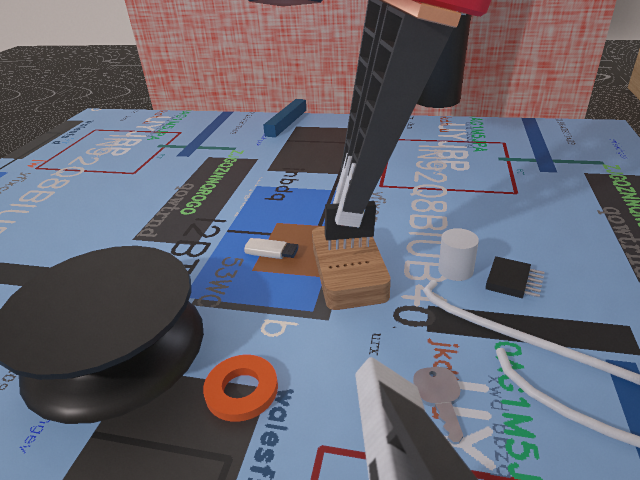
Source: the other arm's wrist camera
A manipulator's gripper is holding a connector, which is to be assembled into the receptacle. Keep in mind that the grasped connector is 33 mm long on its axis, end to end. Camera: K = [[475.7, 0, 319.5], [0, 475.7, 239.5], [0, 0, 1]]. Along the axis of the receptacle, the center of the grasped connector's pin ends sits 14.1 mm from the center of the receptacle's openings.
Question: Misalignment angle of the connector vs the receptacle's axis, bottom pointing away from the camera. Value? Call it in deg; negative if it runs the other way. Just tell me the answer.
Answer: 1
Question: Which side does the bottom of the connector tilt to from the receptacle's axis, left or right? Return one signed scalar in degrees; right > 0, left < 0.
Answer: -3
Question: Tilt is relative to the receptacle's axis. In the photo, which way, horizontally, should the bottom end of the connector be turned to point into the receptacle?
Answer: Right
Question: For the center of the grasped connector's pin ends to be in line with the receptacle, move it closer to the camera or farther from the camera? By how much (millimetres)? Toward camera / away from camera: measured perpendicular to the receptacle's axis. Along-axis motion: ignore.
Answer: 0.0 mm
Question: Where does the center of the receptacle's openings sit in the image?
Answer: [349, 264]
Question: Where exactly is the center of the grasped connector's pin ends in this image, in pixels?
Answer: [348, 247]
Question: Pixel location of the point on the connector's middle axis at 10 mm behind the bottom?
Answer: [349, 235]
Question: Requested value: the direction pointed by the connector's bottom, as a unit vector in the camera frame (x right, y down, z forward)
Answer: [0.00, 0.81, 0.58]
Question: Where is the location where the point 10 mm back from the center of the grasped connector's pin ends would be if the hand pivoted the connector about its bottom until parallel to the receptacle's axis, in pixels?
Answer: [348, 235]
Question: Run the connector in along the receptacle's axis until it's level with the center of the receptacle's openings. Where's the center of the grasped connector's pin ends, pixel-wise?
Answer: [349, 264]
